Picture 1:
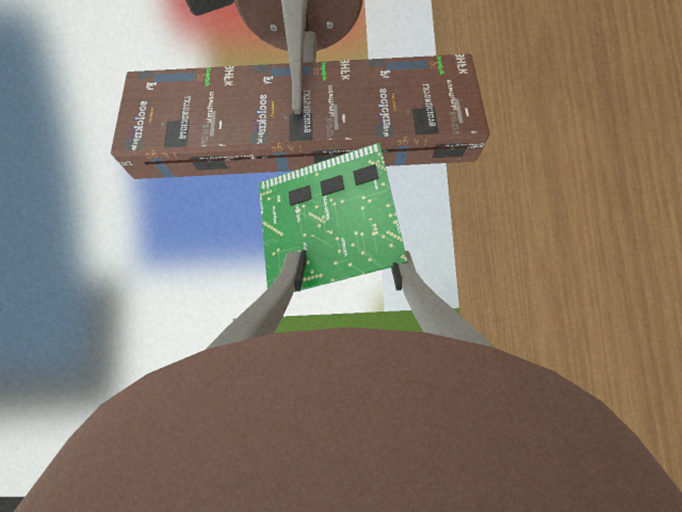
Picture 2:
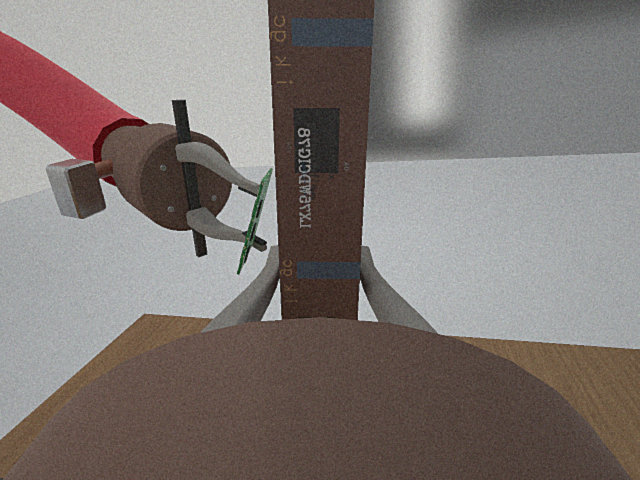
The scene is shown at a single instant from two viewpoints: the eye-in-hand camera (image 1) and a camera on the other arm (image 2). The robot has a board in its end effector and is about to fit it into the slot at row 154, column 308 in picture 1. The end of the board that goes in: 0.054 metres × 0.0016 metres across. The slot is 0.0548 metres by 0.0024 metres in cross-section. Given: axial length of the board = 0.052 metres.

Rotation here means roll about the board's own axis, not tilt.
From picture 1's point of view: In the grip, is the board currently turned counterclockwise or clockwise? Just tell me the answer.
Counterclockwise
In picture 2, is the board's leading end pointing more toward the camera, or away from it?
Toward
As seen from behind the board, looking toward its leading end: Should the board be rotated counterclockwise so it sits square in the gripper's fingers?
No
